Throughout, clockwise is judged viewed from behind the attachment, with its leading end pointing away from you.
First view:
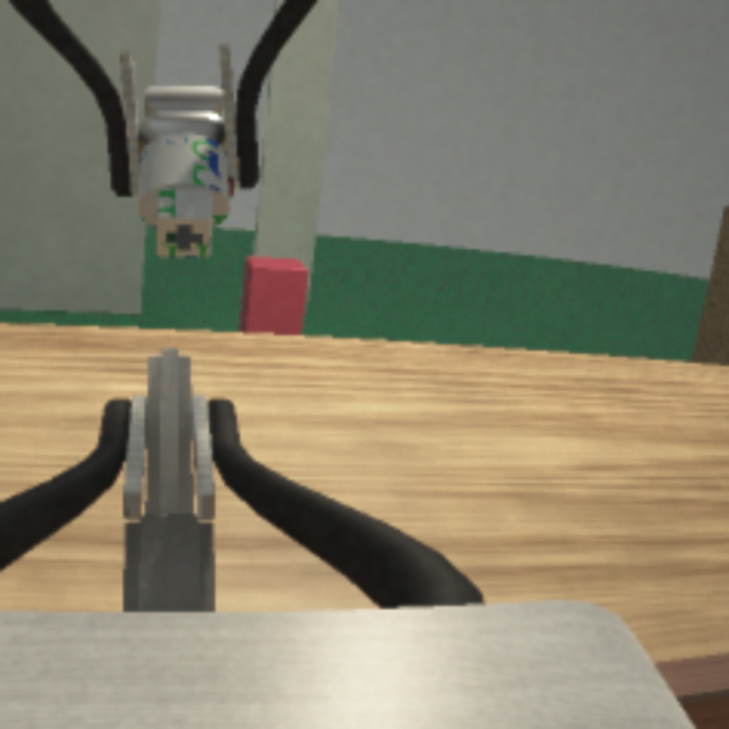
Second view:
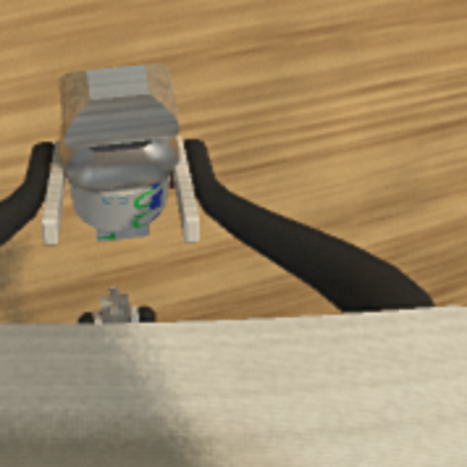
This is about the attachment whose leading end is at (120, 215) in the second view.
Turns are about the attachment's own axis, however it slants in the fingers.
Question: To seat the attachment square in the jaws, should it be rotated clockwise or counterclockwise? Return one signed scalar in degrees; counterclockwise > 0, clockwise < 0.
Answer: -6
